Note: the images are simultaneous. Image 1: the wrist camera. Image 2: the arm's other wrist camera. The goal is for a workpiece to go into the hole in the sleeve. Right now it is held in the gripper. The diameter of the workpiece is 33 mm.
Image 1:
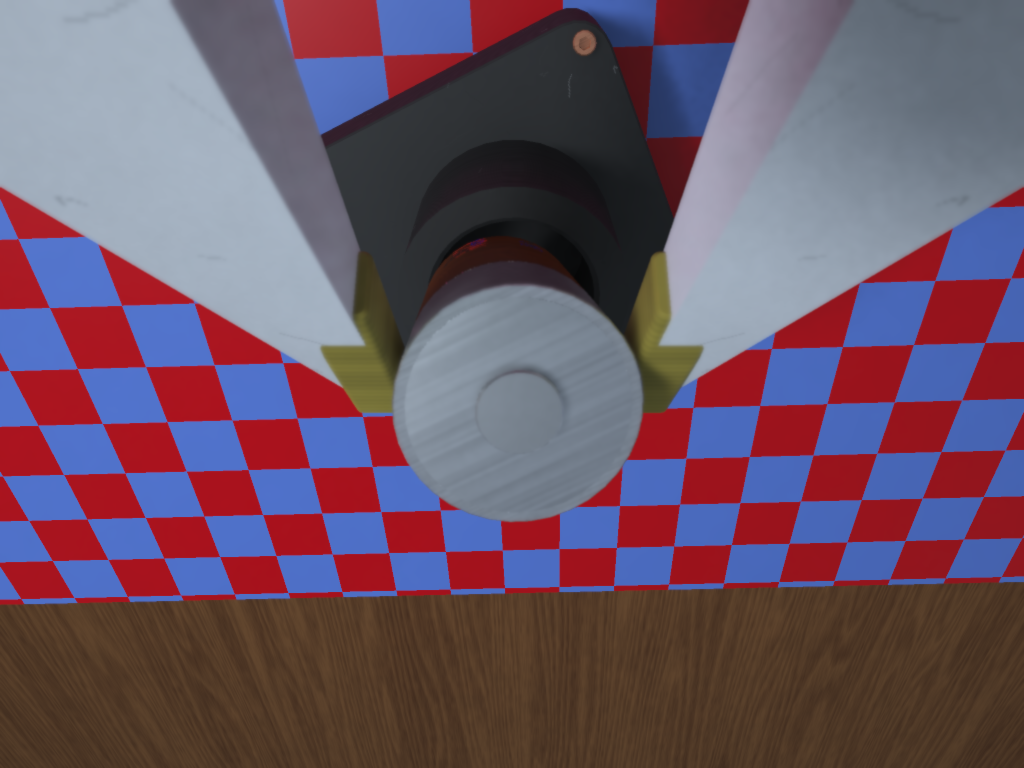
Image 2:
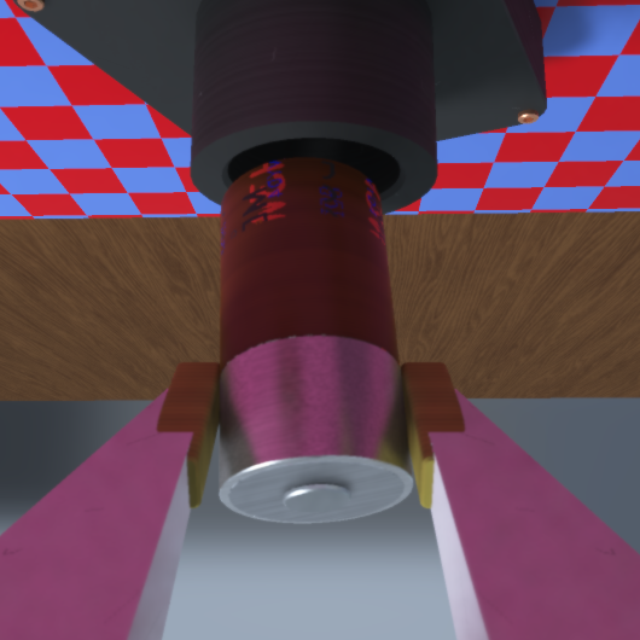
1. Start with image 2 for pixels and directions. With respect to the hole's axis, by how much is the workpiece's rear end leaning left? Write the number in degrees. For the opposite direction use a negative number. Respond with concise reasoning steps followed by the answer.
Tip at [301, 210]
50 mm back along its center line: [313, 434]
If it were straight, that would be at [300, 454]
The difference has a component of 13.4 px right
At about 5.43 px/mm, that's 13.4 / 5.43 = 2.5 mm
Its rear end leans asin(2.5 / 50) = 3° that way, so its tip points left
So: -3
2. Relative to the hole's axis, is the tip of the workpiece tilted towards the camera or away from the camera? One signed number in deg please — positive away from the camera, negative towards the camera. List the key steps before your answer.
If it were straight, the workpiece would be seen about 68° from end-on
It's seen about 52° from end-on
Its rear end leans 68 - 52 = 16° towards the camera, so its tip points away from the camera
So: +16
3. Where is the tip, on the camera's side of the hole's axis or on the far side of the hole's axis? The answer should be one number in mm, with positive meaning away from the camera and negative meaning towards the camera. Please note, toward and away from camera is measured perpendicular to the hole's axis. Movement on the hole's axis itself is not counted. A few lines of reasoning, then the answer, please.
Image 2: tip at [301, 210], hole at [313, 179]
Image 1: tip at [501, 314], hole at [513, 300]
Let g be the gap along the axis, d the offset away from image 2's camera, and s the offset to the right in image 2
s ≈ -2.6 mm
In image 2 it looks 6.3 mm out along the axis: 0.92 g + 0.4 d = 6.3
In image 1 it looks 3.0 mm out along the axis: 0.46 g + 0.89 d + 0.01 s = 3.0
Solving: g = 6.9 mm, d = -0.2 mm
So: -0.2
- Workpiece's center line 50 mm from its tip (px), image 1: [514, 384]
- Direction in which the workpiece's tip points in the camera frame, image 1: [-0.05, -0.30, 0.95]
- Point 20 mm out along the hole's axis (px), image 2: [313, 271]
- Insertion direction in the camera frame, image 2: [0.00, -0.97, 0.23]
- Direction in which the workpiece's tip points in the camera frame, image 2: [-0.05, -0.86, 0.50]
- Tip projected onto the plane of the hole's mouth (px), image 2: [301, 178]
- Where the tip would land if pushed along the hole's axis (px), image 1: [501, 299]
